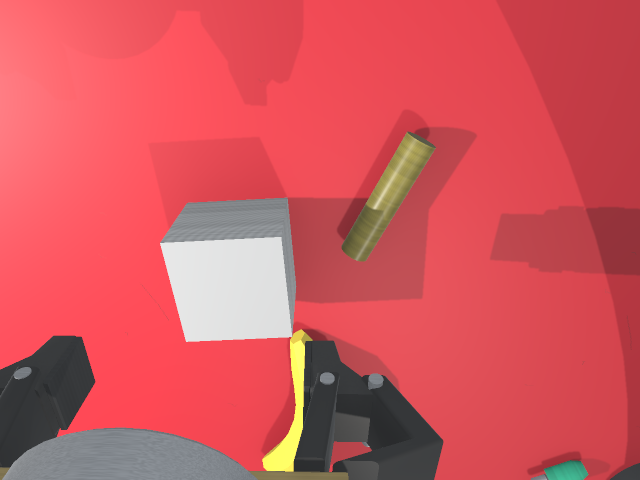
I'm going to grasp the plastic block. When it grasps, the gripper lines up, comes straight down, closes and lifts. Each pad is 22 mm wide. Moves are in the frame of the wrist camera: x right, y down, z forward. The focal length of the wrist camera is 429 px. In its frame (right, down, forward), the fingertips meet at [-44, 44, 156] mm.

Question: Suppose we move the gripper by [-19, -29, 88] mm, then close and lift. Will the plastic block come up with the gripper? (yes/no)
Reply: no
